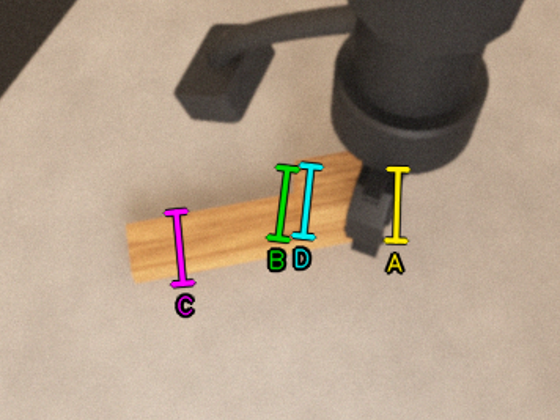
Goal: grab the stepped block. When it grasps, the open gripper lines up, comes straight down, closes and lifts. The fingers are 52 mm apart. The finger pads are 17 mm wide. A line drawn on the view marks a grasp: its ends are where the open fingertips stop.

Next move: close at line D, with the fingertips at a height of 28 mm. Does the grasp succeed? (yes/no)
yes
